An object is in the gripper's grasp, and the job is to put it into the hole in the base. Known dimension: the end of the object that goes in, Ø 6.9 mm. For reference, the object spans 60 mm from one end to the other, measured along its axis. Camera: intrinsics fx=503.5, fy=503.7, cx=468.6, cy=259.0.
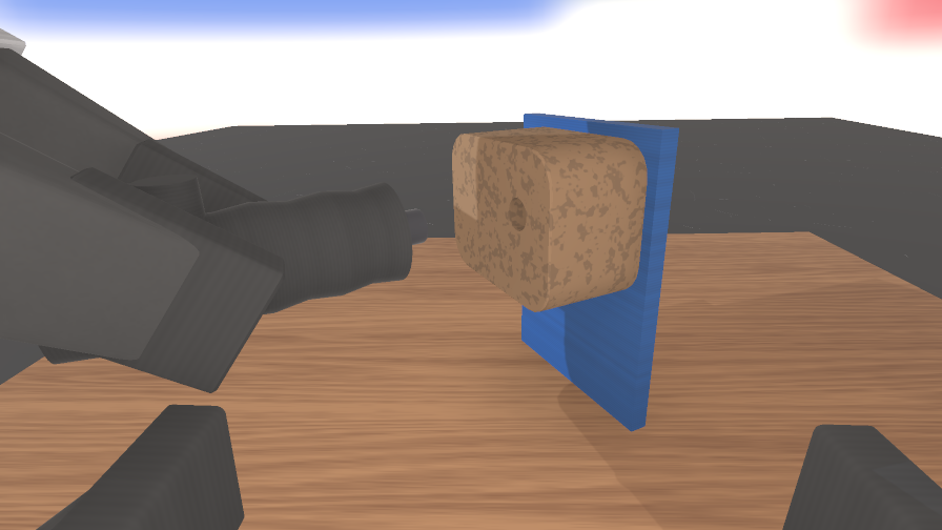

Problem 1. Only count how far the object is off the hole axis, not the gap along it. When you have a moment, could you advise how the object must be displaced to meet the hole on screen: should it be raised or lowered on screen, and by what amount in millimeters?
Lowered, 1.0 mm

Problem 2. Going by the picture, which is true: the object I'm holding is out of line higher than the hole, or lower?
higher

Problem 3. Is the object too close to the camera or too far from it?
Too close

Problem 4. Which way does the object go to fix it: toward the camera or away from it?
Away from the camera, 1.1 mm.

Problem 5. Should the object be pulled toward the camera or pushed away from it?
pushed

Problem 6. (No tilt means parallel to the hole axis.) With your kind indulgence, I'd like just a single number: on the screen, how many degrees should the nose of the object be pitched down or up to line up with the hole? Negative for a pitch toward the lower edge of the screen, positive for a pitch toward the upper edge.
-2°

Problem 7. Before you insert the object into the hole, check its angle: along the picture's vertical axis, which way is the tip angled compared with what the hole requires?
Up

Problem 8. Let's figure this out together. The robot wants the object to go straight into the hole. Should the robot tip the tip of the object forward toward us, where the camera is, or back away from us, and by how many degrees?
Forward toward us, 6 degrees.

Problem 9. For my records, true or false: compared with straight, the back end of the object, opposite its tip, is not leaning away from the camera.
True

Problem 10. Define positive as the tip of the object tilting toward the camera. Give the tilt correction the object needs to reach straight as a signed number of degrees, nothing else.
6
